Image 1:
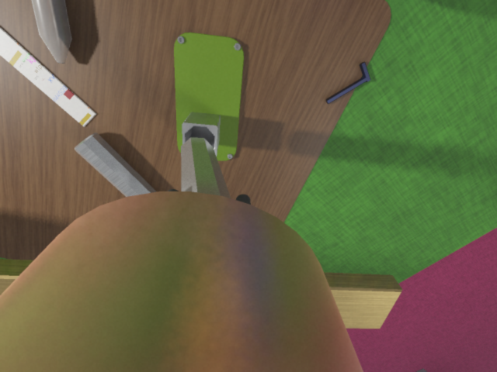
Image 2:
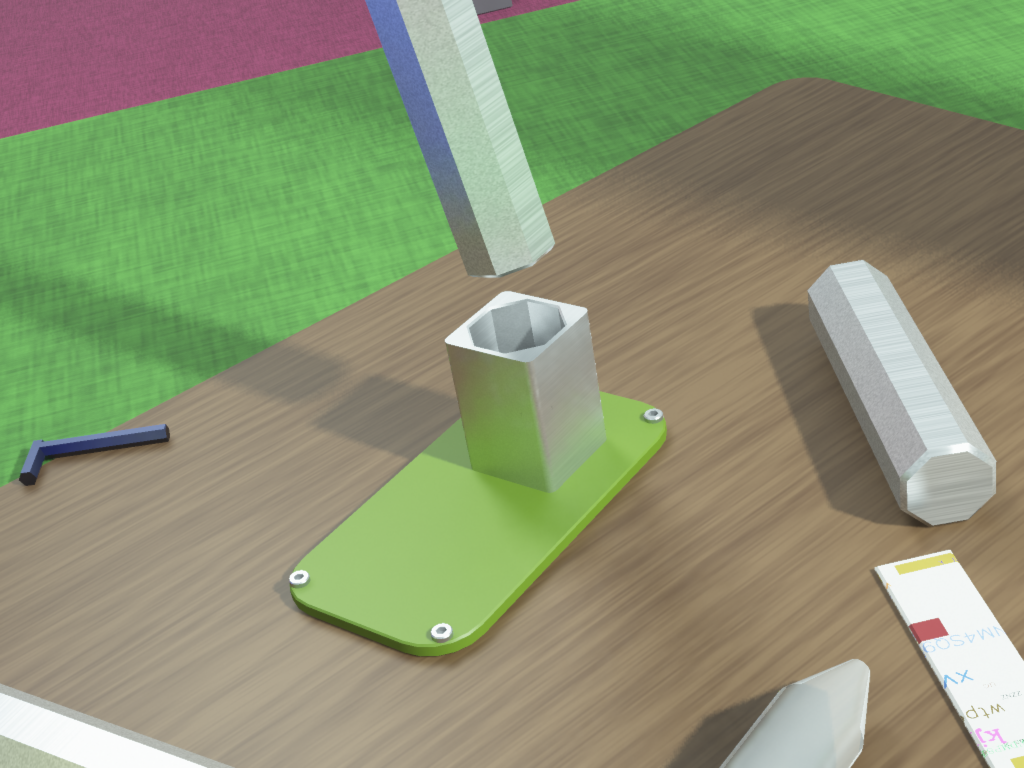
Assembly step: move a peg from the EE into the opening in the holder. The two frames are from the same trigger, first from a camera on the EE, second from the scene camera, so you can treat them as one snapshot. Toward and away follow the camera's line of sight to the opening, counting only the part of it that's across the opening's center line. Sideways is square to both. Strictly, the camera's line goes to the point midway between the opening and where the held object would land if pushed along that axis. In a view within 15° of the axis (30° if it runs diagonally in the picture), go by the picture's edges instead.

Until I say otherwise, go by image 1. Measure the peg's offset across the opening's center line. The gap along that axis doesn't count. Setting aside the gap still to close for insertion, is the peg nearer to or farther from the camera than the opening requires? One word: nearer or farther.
farther

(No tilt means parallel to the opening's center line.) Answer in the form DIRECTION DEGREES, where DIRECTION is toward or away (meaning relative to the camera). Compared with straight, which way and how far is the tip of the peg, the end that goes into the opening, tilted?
away 5

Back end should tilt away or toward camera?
away

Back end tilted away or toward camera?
toward

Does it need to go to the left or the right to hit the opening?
left

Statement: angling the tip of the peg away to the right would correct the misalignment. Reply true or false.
true

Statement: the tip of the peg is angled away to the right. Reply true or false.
false

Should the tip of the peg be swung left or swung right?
It should be swung right.
